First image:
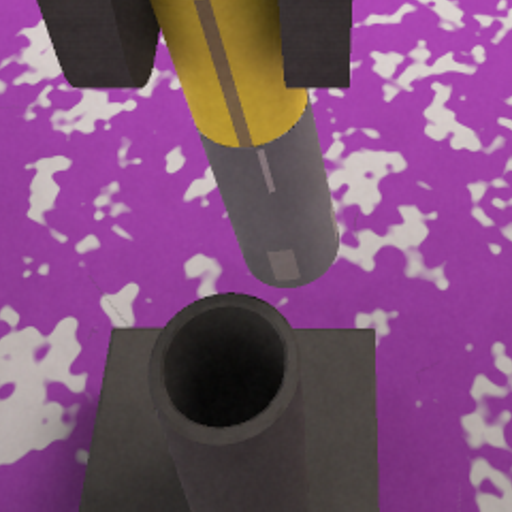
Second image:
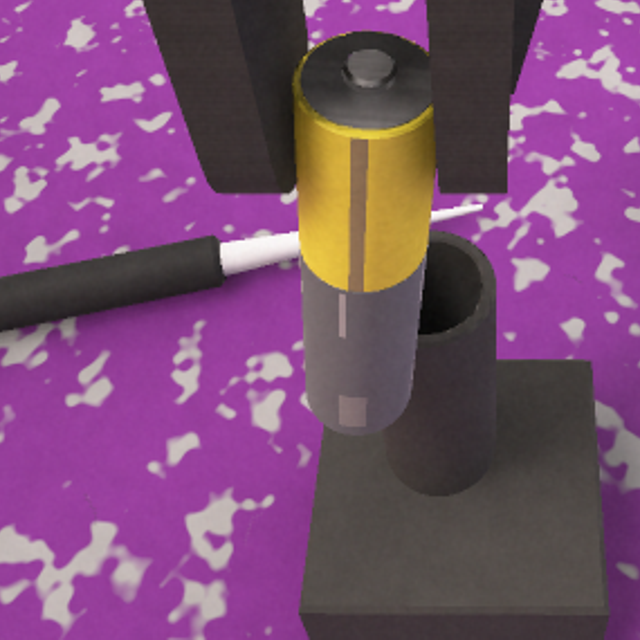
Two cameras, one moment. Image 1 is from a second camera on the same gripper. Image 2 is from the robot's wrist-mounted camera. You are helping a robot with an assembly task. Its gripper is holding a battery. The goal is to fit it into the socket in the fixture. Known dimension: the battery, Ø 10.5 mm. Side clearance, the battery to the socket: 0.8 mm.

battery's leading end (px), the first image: (291, 244)
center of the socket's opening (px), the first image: (224, 362)
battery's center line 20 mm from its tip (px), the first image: (259, 134)
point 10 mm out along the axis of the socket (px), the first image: (215, 316)
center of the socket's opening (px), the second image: (427, 284)
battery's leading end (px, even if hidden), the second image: (359, 386)
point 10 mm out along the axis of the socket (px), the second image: (422, 229)
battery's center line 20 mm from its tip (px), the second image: (362, 274)
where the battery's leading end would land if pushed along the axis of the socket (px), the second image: (359, 390)
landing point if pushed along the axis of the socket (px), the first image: (291, 247)

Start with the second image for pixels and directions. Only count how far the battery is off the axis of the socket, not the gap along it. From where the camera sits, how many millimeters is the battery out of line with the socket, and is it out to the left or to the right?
8.5 mm, to the left

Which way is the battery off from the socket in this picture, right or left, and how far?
Left, 8.5 mm

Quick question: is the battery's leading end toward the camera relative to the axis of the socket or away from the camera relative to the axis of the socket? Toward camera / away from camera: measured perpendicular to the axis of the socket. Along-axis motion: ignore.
toward

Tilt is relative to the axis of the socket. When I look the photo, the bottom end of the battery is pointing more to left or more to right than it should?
left

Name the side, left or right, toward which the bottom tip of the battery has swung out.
left

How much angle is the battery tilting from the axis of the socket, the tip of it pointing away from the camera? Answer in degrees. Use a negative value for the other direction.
1

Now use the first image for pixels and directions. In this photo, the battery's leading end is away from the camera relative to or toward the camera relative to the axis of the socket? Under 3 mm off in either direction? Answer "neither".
away

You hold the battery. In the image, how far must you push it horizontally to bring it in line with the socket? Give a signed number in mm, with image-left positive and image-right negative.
+8.3 mm

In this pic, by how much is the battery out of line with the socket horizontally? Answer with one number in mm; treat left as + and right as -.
-8.3 mm
